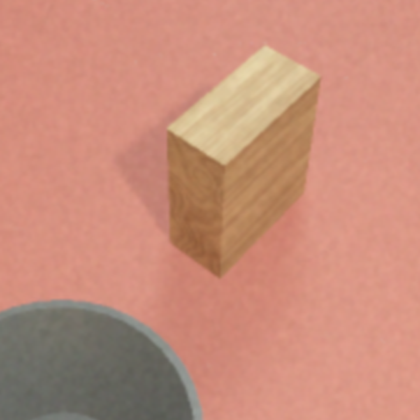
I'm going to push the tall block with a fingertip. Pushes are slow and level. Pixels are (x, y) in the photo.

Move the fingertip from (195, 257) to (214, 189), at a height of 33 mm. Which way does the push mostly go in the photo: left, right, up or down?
up

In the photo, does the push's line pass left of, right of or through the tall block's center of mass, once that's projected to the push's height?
Left of it

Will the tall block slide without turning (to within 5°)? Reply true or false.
false
